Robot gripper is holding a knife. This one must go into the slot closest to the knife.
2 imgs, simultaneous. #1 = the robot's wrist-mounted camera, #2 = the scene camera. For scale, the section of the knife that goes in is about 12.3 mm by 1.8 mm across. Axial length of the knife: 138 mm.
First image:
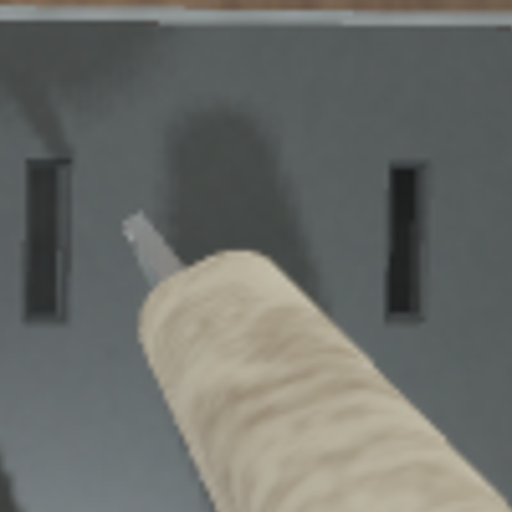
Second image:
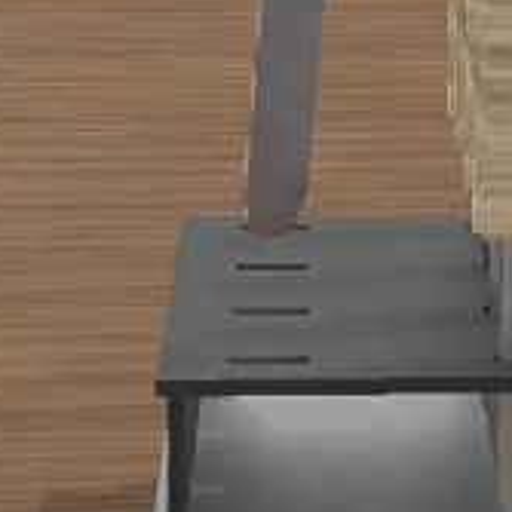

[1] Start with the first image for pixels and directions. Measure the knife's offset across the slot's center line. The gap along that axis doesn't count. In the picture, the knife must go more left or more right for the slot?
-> More left
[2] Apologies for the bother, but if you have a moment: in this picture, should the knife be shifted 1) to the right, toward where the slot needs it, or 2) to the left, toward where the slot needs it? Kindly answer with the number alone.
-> 2
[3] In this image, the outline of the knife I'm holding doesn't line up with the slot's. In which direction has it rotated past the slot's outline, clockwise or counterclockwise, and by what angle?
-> Counterclockwise, 26.8°.
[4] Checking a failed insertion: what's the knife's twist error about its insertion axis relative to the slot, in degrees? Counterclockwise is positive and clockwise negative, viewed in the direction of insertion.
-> 26.8°
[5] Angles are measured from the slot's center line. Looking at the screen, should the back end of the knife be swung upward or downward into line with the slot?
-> upward
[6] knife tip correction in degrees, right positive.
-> -4.9
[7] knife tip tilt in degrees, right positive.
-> 4.9
